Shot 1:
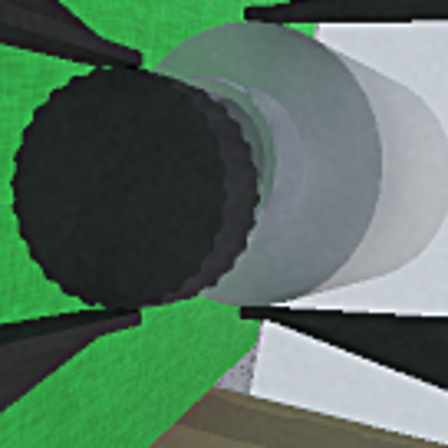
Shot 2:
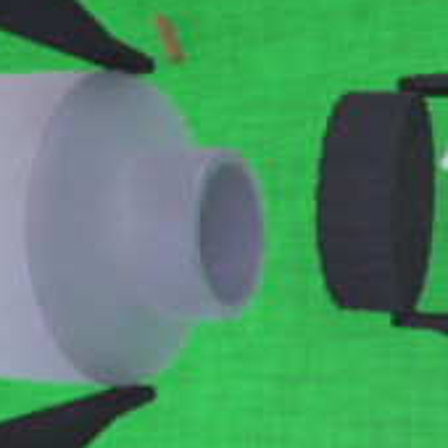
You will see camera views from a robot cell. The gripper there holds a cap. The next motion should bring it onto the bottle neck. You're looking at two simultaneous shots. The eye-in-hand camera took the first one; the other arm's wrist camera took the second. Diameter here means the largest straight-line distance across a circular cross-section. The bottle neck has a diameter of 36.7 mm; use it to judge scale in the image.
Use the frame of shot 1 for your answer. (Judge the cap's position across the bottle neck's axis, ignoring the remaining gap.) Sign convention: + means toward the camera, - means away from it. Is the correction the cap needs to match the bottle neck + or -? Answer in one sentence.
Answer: The correction is -.
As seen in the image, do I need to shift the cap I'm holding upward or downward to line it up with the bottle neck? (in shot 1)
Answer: upward
